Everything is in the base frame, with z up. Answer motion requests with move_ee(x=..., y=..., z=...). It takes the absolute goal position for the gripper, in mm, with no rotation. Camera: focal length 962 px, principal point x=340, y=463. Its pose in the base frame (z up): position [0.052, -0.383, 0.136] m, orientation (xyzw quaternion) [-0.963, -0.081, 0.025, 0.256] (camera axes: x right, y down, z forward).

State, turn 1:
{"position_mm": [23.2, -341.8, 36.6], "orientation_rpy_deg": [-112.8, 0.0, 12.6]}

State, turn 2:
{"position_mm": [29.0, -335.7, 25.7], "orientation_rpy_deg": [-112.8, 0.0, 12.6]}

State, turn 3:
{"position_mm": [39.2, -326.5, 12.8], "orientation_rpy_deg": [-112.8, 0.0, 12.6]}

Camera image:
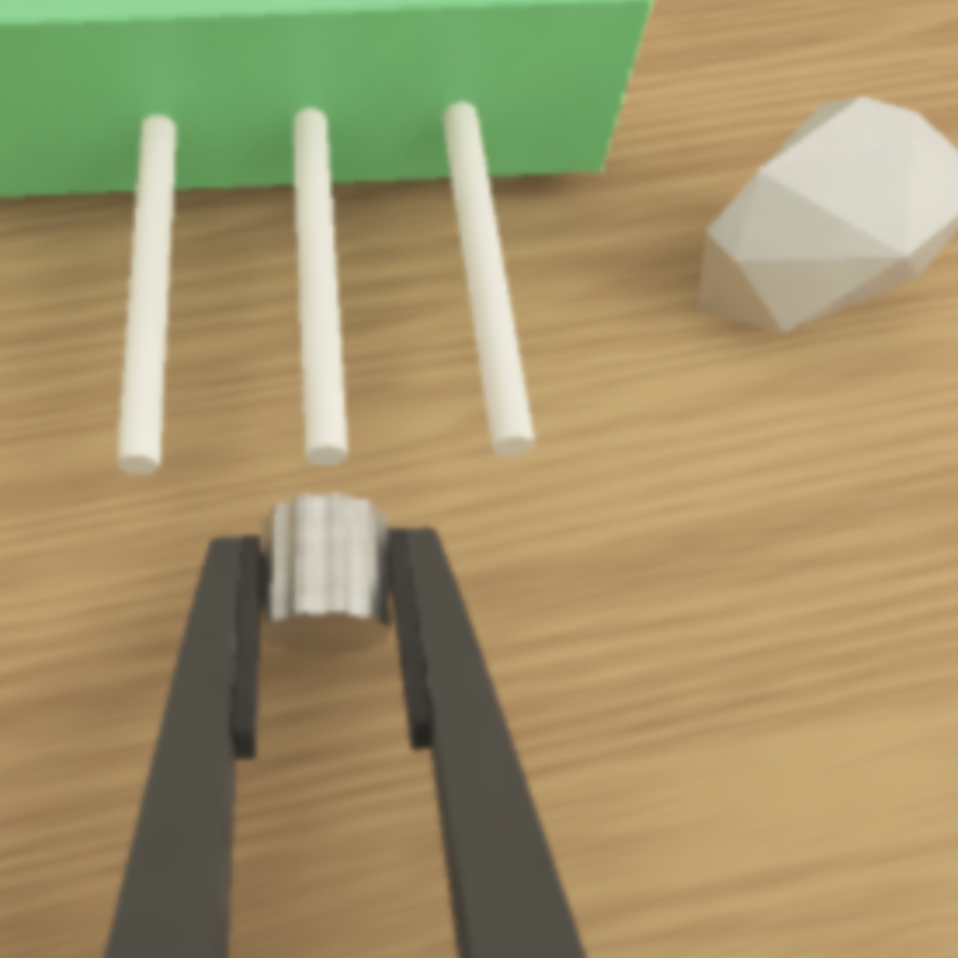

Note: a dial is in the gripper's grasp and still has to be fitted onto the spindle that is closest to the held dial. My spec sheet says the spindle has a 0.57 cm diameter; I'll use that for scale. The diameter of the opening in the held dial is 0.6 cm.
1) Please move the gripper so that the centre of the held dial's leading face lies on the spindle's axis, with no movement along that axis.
move_ee(x=39.8, y=-326.4, z=20.9)
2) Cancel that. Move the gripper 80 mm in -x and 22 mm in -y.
move_ee(x=-40.8, y=-348.5, z=12.8)
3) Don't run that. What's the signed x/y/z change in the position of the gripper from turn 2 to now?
[10.2, 9.2, -12.9]
